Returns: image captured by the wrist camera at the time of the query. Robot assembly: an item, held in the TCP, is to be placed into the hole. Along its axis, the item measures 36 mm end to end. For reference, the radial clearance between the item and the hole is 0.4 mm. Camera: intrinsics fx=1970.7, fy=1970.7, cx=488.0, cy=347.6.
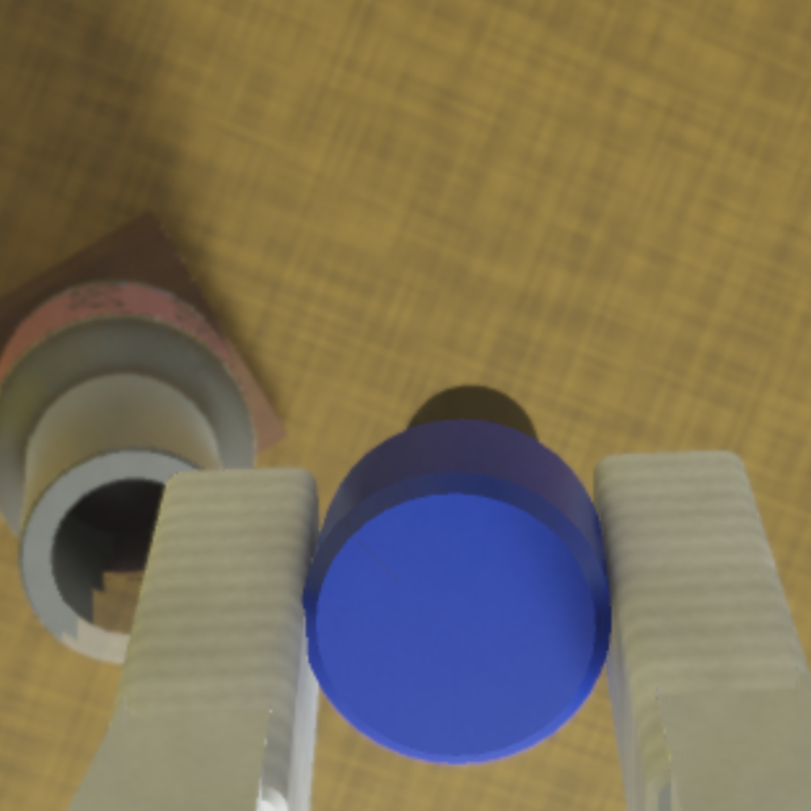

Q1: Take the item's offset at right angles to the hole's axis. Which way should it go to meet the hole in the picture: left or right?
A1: Left
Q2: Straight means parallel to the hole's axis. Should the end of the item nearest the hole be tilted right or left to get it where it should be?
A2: left
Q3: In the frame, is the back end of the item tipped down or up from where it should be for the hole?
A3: down
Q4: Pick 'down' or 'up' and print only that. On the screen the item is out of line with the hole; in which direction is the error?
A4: up
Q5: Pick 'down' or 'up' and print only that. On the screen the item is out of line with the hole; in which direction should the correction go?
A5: down
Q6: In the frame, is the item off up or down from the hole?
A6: up
